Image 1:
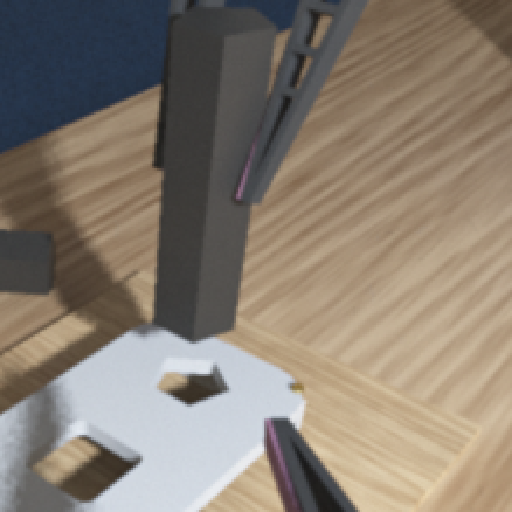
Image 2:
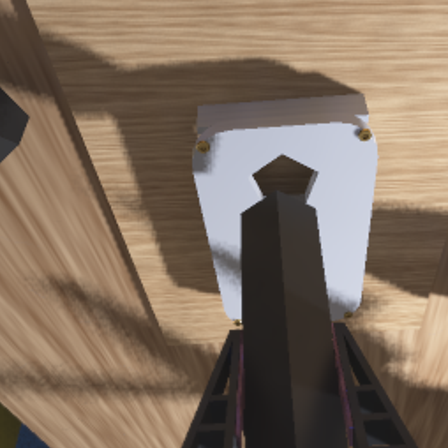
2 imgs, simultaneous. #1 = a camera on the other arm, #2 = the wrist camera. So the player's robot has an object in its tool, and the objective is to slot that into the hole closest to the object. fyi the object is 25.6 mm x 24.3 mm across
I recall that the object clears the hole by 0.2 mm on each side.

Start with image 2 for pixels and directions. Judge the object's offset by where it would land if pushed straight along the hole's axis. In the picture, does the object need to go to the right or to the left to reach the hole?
It needs to go to the right.

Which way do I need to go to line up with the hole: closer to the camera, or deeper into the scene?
Deeper into the scene.
